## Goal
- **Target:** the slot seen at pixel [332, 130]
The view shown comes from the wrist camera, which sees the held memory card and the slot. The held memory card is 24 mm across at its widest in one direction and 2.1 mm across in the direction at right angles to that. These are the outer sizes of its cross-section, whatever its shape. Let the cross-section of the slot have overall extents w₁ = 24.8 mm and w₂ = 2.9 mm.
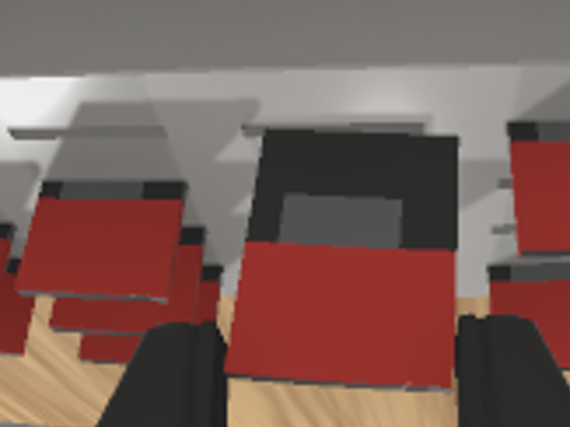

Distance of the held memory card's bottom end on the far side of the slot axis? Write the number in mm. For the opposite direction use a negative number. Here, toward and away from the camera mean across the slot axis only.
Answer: -8
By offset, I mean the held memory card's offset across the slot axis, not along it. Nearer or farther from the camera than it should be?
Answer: nearer
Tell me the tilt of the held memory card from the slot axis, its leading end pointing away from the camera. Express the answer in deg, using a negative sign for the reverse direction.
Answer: -0.6
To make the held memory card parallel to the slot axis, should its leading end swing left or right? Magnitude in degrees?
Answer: Left, 2.7°
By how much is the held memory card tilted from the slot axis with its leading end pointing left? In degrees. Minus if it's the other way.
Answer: -2.7
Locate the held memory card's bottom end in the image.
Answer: [361, 136]
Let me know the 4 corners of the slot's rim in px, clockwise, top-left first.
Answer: [240, 124], [424, 122], [424, 135], [244, 137]
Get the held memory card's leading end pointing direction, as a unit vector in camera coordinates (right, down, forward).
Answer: [0.09, -0.80, 0.60]
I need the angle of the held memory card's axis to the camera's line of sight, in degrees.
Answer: 54.7°
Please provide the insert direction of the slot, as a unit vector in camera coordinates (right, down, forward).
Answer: [0.04, -0.79, 0.61]
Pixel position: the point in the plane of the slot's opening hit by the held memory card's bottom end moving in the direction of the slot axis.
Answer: [362, 95]
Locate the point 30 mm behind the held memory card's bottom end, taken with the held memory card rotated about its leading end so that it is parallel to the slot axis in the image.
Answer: [352, 366]
